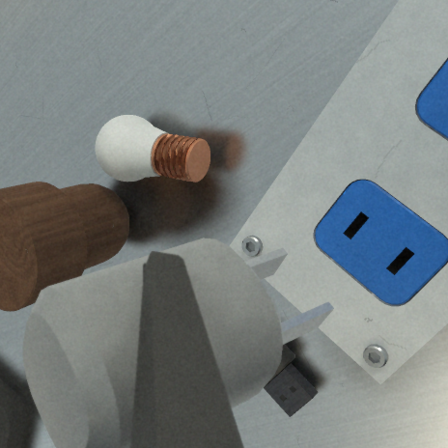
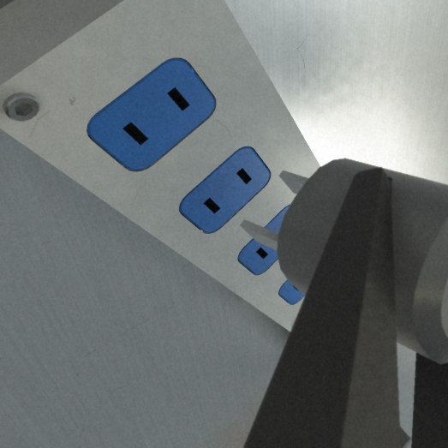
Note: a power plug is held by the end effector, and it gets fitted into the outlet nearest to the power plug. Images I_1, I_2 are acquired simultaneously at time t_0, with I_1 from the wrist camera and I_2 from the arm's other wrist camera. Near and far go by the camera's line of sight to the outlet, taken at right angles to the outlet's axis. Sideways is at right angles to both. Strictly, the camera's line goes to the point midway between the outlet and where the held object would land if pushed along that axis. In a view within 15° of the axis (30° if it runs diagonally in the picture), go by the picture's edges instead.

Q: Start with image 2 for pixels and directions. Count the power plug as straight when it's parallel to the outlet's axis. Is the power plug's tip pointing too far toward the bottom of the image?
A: Yes
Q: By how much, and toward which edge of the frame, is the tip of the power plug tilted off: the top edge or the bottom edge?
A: 13.8° toward the bottom edge
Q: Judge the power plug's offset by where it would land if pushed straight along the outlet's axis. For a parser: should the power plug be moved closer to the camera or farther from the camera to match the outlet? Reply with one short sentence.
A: It should be moved closer to the camera.
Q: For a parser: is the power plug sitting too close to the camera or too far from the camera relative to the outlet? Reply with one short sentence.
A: It is too far from the camera.
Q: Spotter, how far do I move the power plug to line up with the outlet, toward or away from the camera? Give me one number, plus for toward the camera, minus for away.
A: +1 mm
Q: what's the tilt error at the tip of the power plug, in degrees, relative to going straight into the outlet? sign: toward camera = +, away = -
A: -13.2°
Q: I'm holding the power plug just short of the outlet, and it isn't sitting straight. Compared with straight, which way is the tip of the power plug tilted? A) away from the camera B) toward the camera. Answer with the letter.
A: A
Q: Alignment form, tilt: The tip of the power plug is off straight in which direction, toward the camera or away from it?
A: The tip is off straight by 13.2° away from the camera.
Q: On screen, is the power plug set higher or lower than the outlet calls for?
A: higher
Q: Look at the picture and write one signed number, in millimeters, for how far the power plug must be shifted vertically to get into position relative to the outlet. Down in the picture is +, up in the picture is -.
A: +2 mm
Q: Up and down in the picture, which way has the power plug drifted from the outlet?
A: Up
